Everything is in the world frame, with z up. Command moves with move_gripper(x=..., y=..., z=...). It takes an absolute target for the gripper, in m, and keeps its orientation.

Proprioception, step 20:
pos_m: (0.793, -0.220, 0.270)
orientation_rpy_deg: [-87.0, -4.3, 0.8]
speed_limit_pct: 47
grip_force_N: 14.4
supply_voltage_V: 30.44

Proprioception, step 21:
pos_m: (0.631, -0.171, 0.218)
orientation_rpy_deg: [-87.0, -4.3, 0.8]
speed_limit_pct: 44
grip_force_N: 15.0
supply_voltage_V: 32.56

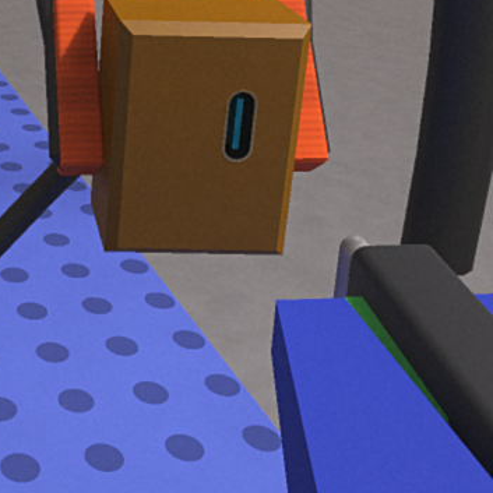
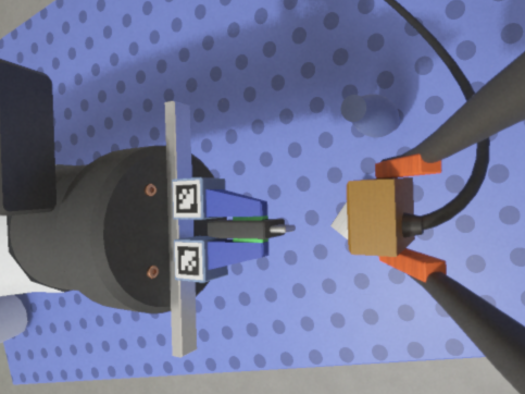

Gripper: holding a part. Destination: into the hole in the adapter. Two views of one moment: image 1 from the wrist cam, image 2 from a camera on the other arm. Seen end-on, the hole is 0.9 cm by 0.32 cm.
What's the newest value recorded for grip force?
15.0 N

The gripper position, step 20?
(0.793, -0.220, 0.270)
